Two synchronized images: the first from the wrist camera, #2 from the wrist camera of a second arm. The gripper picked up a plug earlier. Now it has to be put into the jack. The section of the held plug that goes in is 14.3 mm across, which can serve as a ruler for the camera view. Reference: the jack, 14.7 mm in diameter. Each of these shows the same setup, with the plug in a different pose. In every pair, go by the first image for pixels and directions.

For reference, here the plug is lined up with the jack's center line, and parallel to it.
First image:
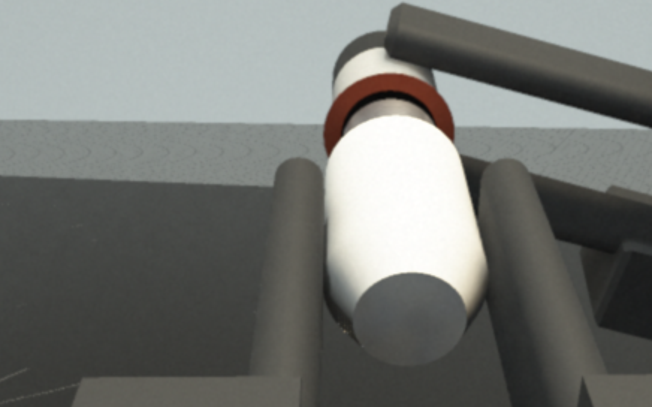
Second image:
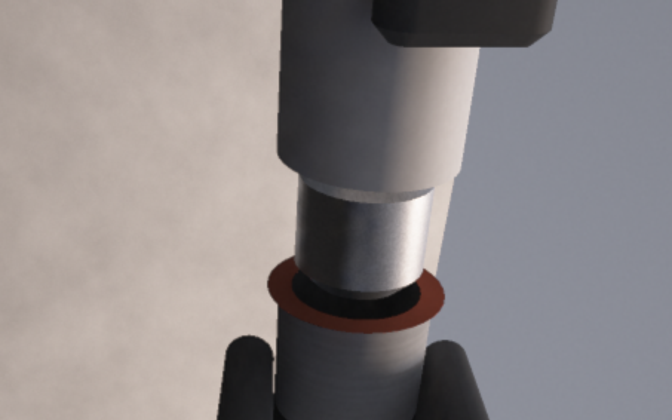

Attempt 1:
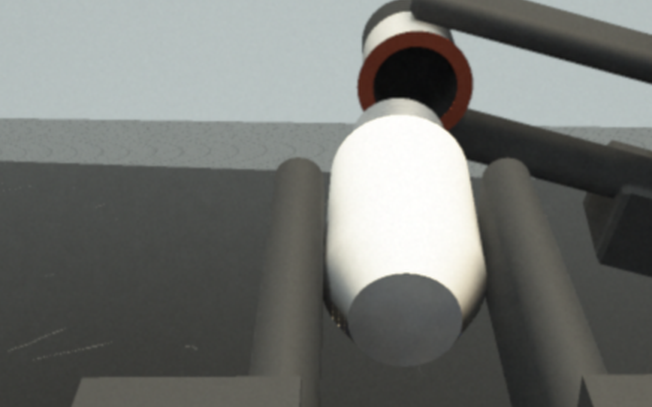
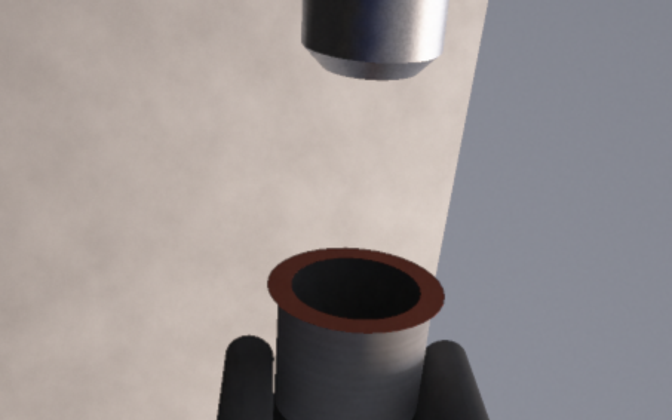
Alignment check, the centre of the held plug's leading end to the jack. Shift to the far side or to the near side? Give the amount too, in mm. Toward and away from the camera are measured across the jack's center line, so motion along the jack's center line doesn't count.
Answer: 1.4 mm to the far side

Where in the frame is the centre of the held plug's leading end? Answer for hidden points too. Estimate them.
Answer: (397, 137)

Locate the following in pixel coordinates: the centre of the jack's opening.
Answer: (415, 87)

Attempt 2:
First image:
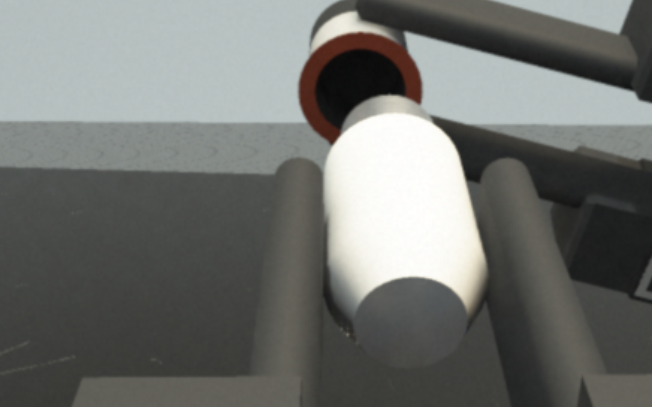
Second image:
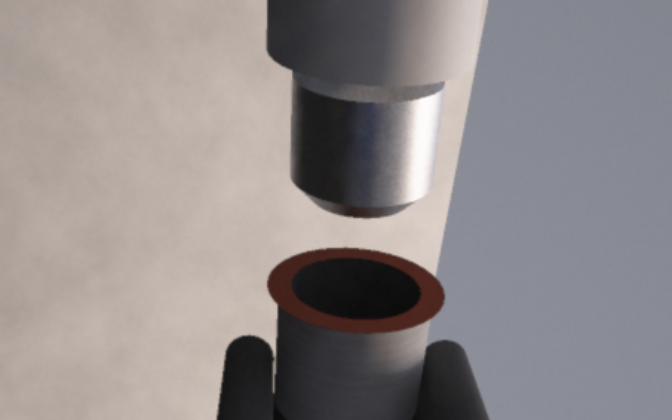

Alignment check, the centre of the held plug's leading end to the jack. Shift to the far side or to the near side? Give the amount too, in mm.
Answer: 2.1 mm to the near side

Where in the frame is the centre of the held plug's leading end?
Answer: (387, 133)

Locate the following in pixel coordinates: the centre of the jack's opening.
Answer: (360, 92)

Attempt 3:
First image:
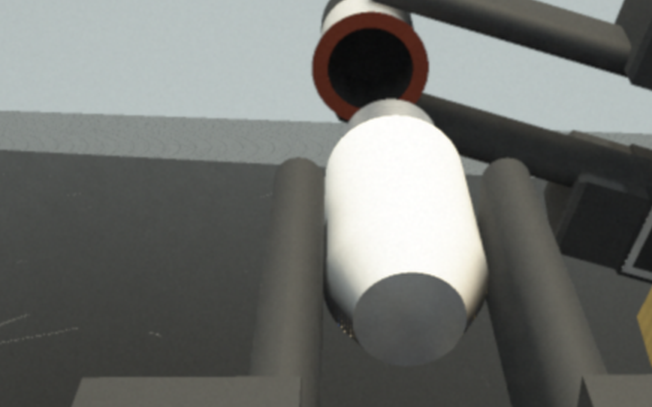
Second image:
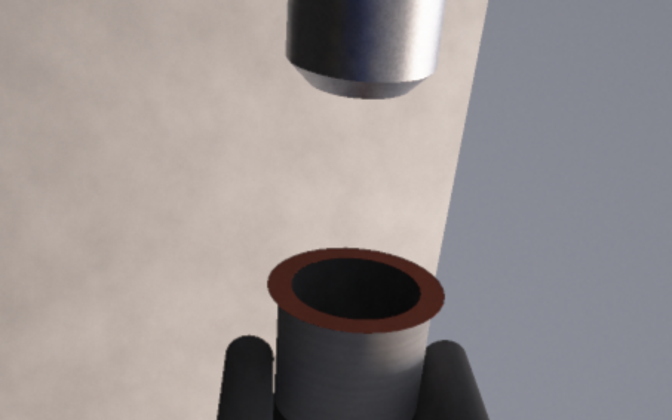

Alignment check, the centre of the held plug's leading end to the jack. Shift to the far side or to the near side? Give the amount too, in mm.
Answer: 2.7 mm to the near side

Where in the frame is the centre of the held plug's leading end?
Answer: (389, 138)

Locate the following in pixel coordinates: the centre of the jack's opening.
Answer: (370, 69)

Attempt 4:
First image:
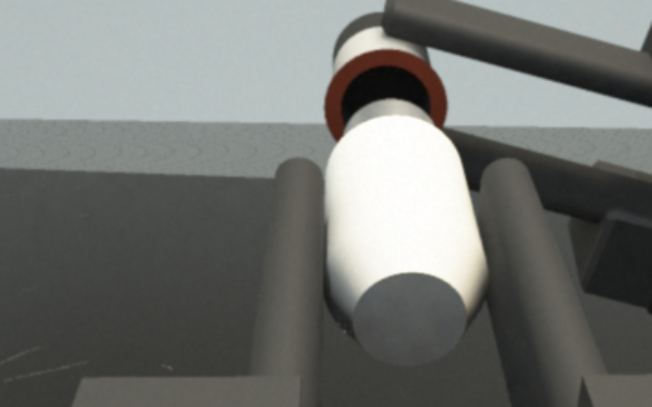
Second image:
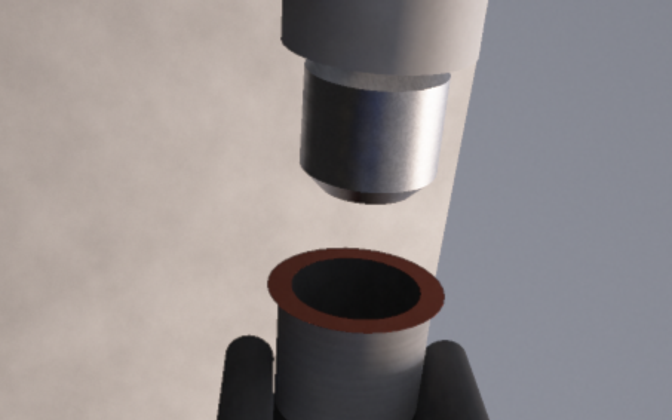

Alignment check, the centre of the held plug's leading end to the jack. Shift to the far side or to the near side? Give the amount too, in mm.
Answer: 0.0 mm

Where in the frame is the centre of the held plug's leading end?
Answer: (389, 138)

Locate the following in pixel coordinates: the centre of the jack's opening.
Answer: (385, 108)
